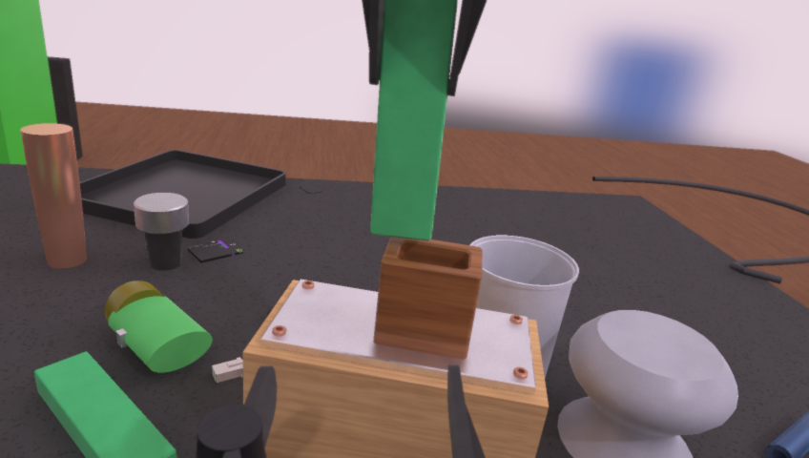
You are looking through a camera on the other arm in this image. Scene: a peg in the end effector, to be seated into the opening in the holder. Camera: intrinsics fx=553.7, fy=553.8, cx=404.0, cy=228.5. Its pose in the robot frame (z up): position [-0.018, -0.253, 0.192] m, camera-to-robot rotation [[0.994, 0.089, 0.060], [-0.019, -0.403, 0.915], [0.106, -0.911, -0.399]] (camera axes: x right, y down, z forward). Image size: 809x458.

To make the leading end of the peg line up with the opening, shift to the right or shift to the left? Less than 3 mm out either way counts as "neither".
right
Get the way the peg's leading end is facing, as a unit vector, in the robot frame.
[0.02, 0.00, -1.00]
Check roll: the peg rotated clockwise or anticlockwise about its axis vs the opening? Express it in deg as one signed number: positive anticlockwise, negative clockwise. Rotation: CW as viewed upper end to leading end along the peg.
2
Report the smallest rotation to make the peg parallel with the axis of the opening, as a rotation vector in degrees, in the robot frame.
[0, 1, 0]
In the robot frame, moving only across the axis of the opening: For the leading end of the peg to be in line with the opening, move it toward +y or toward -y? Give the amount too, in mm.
7.6 mm -y
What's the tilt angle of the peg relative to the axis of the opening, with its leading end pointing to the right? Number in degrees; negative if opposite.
1
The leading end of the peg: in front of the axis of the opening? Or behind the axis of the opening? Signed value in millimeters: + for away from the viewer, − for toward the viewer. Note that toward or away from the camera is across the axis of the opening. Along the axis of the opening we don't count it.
6.4
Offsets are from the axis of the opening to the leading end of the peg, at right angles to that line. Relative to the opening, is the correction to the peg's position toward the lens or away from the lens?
Toward the lens
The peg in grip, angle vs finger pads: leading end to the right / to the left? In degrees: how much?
3 degrees right
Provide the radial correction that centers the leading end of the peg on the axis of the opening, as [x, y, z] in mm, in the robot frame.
[12.7, -7.6, 0.0]
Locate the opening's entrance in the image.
[434, 254]
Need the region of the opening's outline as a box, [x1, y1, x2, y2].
[396, 240, 469, 269]
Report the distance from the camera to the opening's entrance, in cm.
21.0 cm
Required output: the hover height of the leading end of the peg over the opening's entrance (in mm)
4.7
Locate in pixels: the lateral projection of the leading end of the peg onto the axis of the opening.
[435, 242]
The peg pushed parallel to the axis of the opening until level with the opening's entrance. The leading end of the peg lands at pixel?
[400, 242]
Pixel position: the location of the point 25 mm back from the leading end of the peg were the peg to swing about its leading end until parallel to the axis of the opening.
[409, 170]
